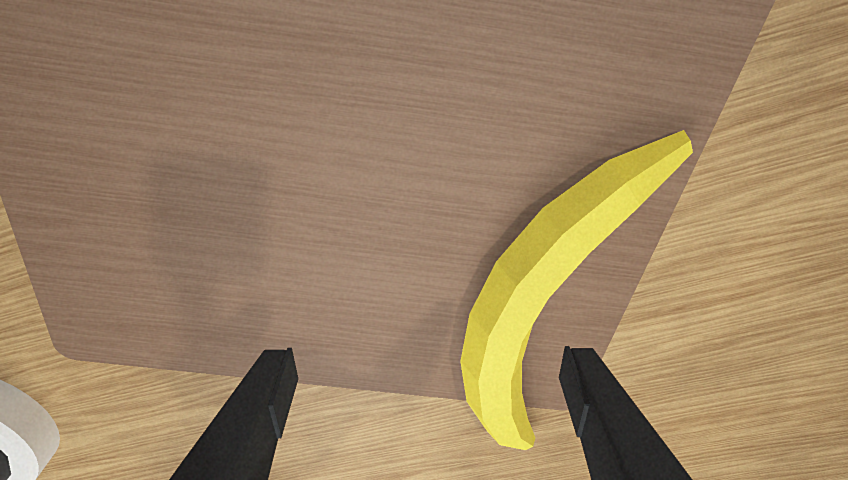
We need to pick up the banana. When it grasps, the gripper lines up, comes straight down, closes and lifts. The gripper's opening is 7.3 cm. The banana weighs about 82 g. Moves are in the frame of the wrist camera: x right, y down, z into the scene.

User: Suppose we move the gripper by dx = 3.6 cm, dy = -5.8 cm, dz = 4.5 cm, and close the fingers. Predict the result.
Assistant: A finger hits the banana on the way in.

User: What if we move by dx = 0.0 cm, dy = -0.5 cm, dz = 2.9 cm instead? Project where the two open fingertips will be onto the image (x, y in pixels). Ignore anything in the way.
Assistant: [318, 326] and [536, 325]

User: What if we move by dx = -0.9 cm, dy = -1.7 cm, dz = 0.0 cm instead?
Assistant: [261, 299] and [527, 297]

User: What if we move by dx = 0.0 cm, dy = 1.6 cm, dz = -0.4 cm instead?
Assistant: [291, 425] and [565, 424]

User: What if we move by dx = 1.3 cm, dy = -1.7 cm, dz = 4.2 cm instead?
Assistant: [361, 287] and [563, 286]

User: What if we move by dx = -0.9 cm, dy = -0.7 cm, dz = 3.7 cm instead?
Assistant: [297, 315] and [505, 313]

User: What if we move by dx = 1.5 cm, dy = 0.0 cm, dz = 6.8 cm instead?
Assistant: [375, 321] and [550, 320]

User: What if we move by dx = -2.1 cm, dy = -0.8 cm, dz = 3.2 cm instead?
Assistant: [258, 314] and [472, 312]

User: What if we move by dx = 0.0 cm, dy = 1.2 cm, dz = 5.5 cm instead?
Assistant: [333, 358] and [520, 357]
